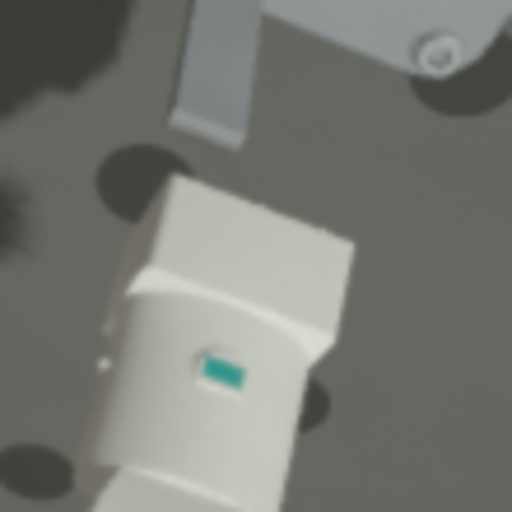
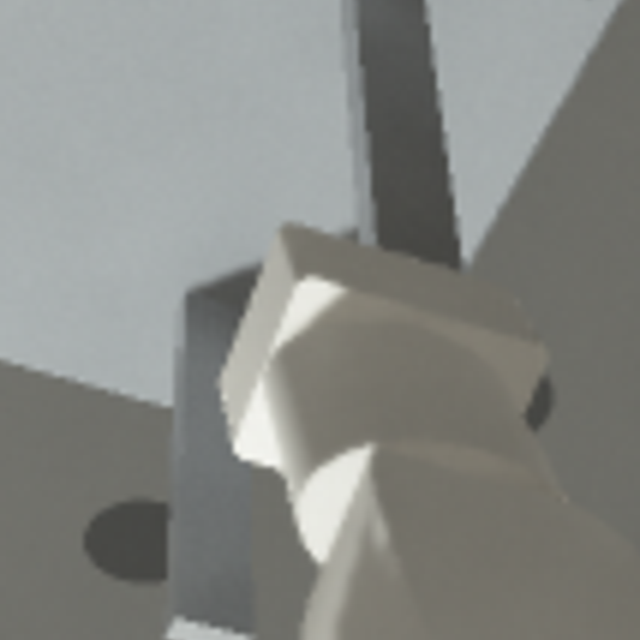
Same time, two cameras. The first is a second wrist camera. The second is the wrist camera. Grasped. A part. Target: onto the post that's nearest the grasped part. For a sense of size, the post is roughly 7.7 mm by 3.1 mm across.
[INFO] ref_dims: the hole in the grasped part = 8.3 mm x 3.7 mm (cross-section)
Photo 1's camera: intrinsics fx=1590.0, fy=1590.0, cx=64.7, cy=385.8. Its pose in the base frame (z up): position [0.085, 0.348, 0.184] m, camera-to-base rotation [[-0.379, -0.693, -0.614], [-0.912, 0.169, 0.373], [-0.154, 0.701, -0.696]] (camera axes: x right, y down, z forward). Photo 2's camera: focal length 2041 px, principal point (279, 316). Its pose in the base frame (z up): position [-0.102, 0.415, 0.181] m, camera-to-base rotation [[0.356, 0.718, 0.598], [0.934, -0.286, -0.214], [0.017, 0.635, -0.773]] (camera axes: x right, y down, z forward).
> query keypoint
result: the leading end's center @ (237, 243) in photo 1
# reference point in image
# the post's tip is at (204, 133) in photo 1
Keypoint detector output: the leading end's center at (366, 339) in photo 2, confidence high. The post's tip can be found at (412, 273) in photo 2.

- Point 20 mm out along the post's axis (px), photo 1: (184, 260)
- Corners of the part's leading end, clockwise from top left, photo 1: (171, 169), (357, 242), (296, 309), (124, 243)
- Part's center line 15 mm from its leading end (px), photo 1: (205, 373)
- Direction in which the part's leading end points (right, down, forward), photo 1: [0.25, -0.85, 0.46]
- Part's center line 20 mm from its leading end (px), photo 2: (415, 464)
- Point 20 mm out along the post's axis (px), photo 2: (431, 442)
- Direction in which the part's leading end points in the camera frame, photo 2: [-0.12, -0.40, 0.91]
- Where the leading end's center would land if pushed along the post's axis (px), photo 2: (358, 237)
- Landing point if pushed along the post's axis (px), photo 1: (246, 165)
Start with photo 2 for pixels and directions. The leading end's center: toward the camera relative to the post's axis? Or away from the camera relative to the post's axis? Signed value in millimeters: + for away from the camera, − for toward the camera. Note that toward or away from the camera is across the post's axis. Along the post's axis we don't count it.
-4.1
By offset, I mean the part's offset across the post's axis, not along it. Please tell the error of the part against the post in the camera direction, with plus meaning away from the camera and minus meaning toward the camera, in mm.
-4.1 mm
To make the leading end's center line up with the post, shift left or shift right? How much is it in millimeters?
4.0 mm right
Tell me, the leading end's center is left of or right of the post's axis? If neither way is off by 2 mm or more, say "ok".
Left
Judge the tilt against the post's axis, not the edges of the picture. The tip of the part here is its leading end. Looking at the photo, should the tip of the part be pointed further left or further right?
It should be pointed further right.
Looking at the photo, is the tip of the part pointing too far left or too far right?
It's pointing too far left.
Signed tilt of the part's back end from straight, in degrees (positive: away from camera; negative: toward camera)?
-14.9°
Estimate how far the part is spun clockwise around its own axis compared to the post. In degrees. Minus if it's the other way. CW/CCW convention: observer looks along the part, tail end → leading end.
-0.4
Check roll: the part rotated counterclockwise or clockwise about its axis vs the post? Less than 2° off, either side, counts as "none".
none
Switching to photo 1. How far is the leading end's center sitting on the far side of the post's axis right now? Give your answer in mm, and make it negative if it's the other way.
3.3
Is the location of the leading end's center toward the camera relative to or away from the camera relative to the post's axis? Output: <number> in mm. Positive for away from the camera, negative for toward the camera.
3.3
